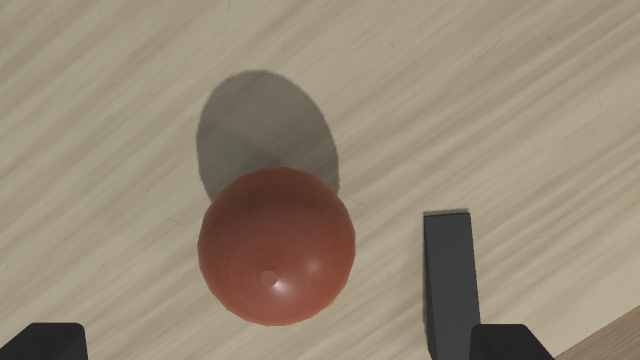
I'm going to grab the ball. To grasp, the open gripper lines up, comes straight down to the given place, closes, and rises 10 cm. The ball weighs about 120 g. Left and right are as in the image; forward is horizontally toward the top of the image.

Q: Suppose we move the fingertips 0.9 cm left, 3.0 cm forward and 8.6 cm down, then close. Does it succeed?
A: No

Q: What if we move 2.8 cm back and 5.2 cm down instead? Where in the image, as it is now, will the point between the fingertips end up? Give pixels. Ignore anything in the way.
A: (292, 336)

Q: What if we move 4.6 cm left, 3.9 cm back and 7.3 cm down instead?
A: (189, 329)
